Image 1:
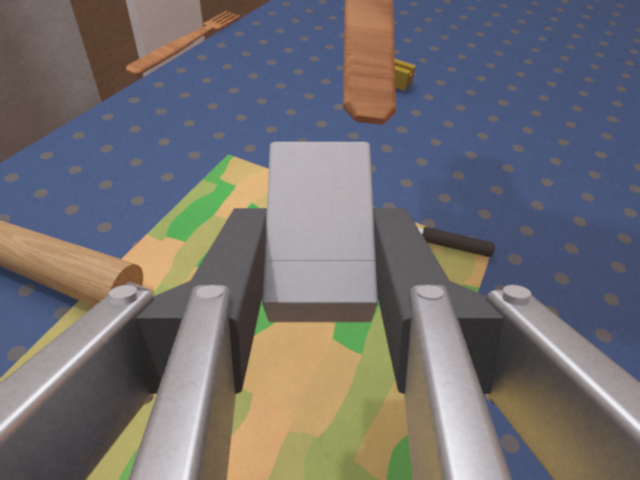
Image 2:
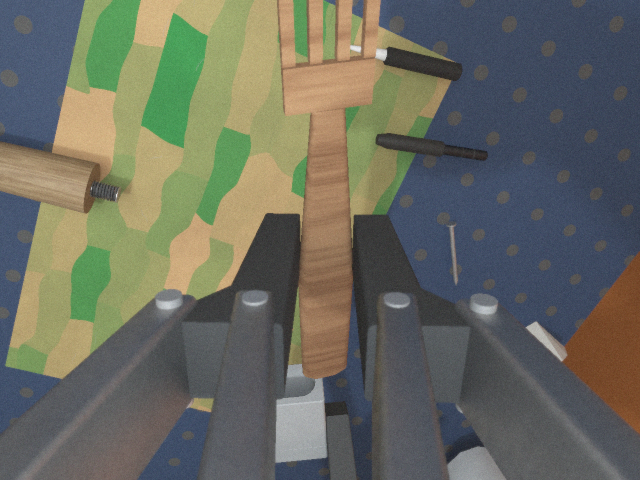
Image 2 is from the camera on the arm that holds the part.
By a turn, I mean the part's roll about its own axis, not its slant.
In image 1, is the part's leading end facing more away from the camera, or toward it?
toward
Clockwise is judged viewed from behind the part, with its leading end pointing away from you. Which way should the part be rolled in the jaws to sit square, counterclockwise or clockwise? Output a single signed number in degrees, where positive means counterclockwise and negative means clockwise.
-16
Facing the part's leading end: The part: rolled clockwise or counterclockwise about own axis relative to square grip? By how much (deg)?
16° clockwise
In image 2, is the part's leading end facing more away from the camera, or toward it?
away
